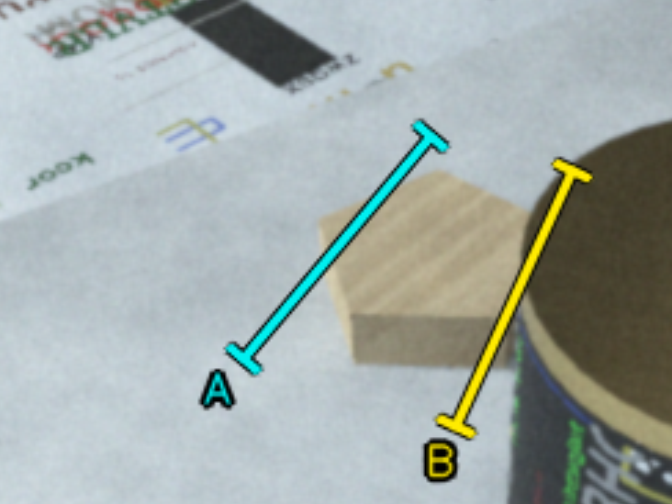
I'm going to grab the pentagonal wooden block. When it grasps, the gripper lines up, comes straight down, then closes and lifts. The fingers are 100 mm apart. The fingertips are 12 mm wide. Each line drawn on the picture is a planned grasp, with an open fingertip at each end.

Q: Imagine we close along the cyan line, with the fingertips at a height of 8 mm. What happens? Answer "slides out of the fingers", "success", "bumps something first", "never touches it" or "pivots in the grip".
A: slides out of the fingers
